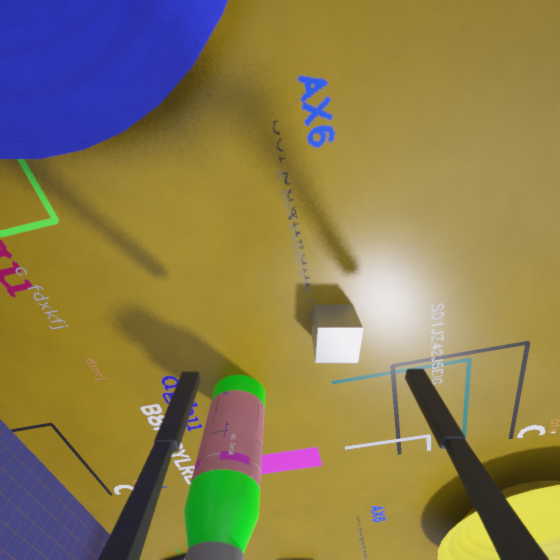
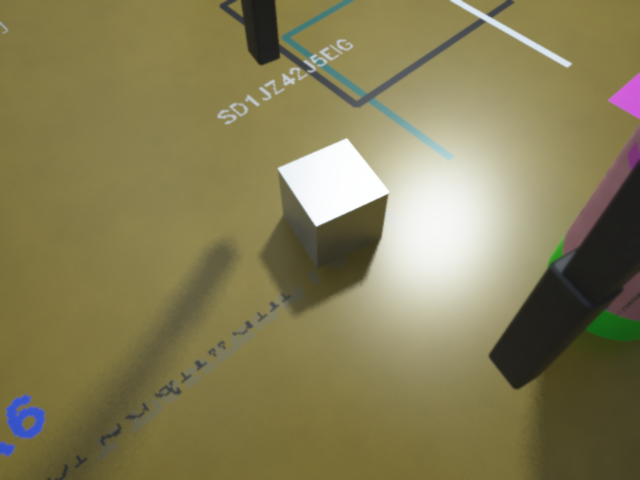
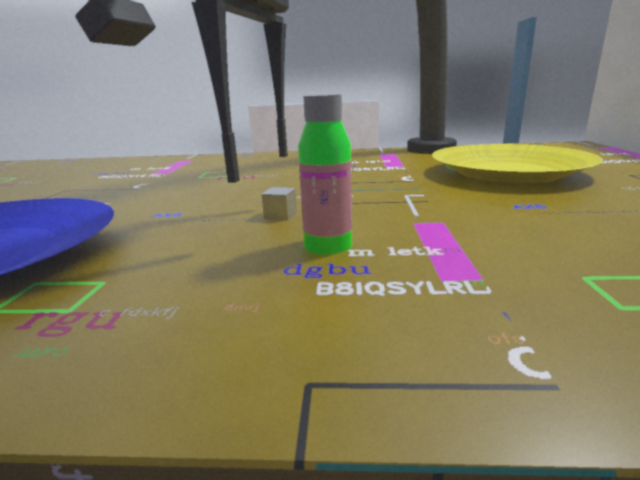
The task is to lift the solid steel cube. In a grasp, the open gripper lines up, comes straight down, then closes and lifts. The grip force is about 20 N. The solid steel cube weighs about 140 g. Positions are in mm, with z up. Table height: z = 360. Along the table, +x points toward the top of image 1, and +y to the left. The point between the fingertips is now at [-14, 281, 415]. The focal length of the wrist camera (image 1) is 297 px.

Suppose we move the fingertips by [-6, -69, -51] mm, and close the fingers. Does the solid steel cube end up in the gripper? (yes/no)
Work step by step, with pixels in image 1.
Open fingertips: [320, 327] and [476, 325]
Their height above the table: 4 mm
Way in: a finger hits the solid steel cube at [324, 345].
Answer: no

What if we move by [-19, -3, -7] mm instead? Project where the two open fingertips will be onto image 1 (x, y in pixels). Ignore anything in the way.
[213, 393] and [400, 390]

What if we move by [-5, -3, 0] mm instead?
[207, 382] and [410, 380]
